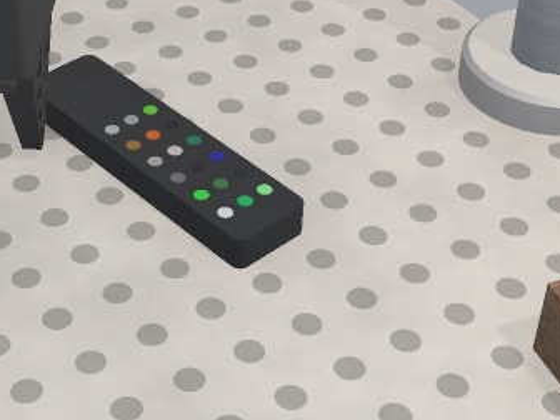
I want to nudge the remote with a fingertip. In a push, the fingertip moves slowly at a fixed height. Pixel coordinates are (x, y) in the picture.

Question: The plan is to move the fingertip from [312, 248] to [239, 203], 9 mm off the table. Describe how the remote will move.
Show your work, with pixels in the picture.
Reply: In the picture, it goes mostly left.
The center of mass is at [158, 153].
The push's line passes through the center of mass.
Pushing left, through the center of mass, slides it with almost no turn.
Answer: It slides along with almost no turn.
